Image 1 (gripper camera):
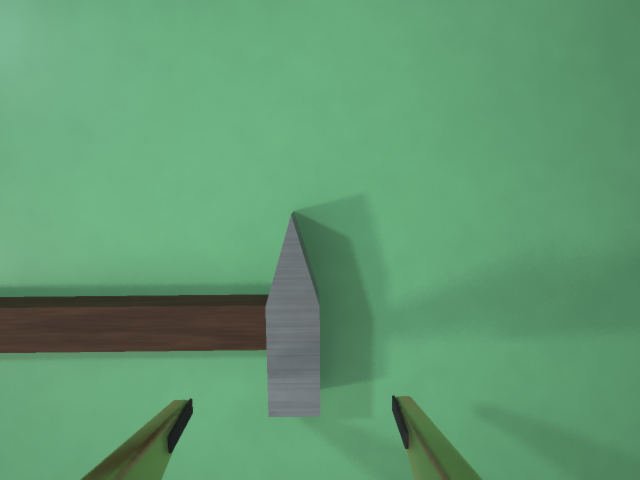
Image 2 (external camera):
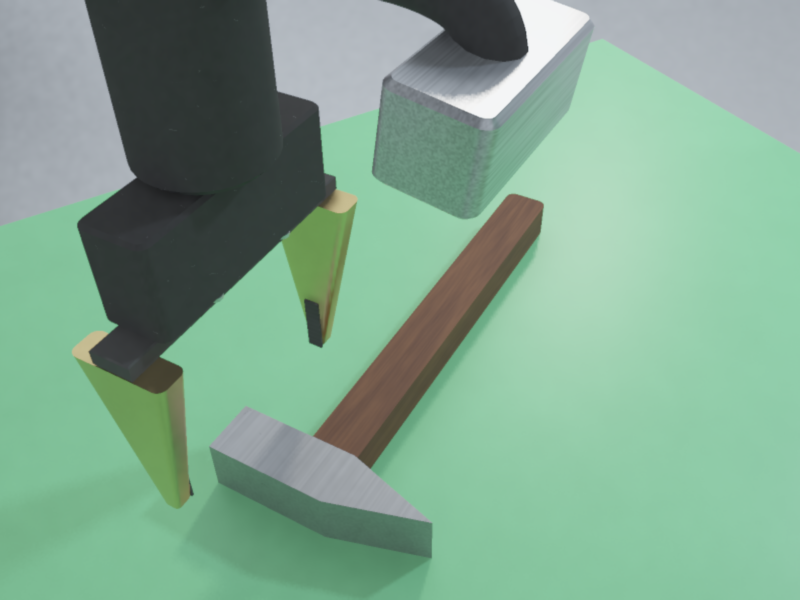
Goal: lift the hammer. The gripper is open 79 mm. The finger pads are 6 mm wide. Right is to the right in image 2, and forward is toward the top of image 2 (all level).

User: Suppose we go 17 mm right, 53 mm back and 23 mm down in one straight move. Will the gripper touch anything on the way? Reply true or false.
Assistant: true
